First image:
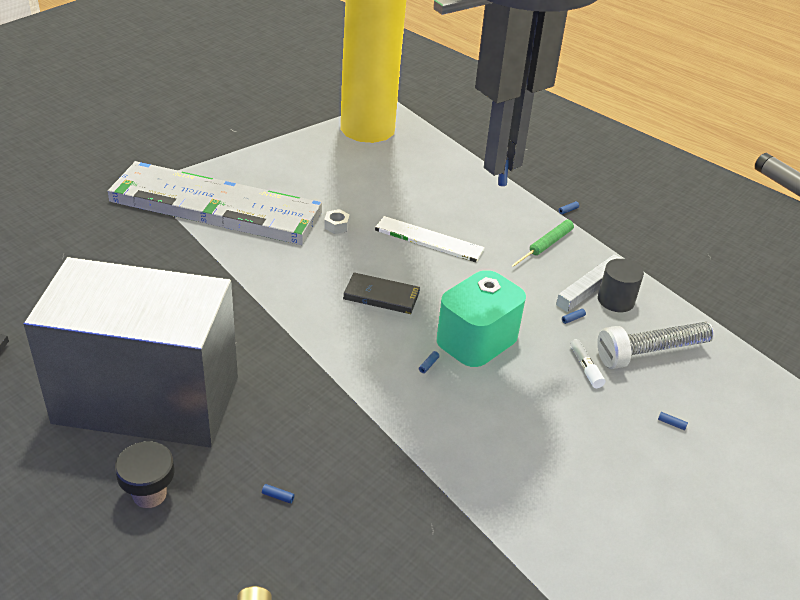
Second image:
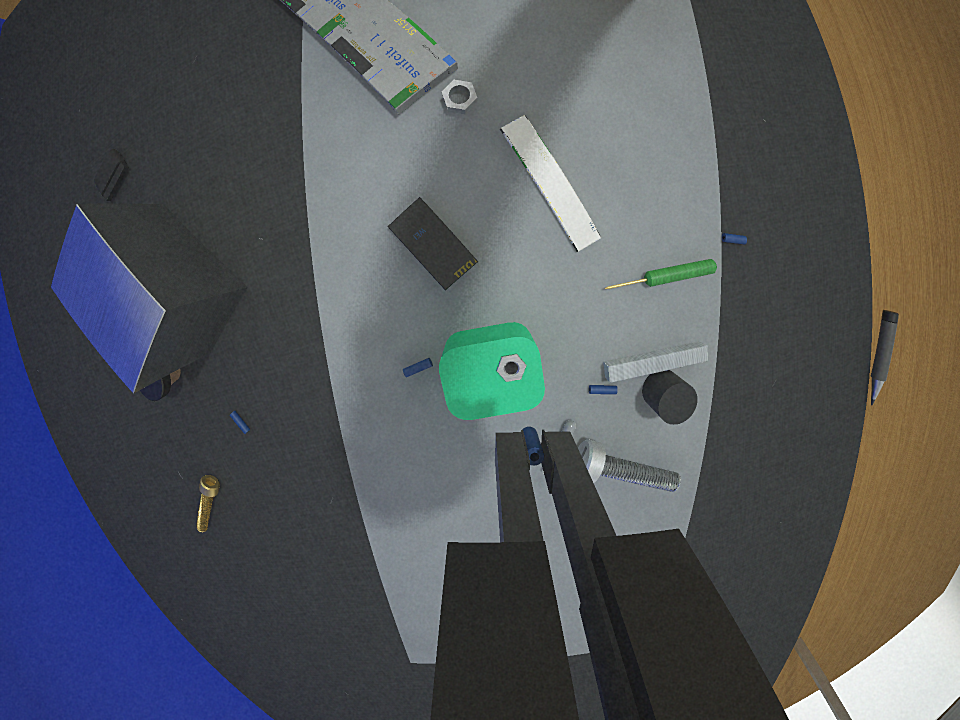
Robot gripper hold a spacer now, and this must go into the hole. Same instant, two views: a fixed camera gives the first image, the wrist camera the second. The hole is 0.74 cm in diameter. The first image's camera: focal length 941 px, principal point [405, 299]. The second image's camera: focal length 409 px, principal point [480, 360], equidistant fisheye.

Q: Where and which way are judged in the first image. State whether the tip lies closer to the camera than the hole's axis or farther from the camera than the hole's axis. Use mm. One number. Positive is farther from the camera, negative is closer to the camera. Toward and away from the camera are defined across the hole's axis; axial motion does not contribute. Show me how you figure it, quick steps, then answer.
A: The first image: tip at [502, 184], hole at [489, 284]
The second image: tip at [528, 434], hole at [511, 368]
Let g be the gap along the axis, d the offset away from the first image's camera, and s the offset to the right in the first image
s ≈ -2.3 mm
In the first image it looks 67.7 mm out along the axis: 0.77 g + 0.64 d = 67.7
In the second image it looks 0.6 mm across the axis (right is positive): 0.85 d + 0.53 s = 0.6
Solving: g = 86.1 mm, d = 2.1 mm
=> 2.1
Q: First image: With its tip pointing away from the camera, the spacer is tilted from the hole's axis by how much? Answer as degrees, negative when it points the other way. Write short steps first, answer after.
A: Tip at [502, 184]
10 mm back along its center line: [503, 171]
If it were straight, that would be at [504, 171]
The difference has a component of 0.5 px farther from the camera
At about 0.82 px/mm, that's 0.5 / 0.82 = 0.6 mm
Its tail end leans asin(0.6 / 10) = 3° that way, so its tip points closer to the camera
=> -3
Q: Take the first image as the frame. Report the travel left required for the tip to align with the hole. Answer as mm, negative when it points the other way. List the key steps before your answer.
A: Tip at [502, 184], hole at [489, 284]
Gap along the axis ≈ 85.9 mm
Pushed straight in, it lands at [486, 282]
Its miss has a component of 3.1 px left
Scale that way ≈ 1.38 px/mm
Offset = 3.1 / 1.38 = 2.2 mm
=> -2.2
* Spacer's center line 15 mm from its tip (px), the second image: [533, 451]
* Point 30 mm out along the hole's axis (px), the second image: [516, 387]
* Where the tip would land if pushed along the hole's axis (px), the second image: [511, 363]
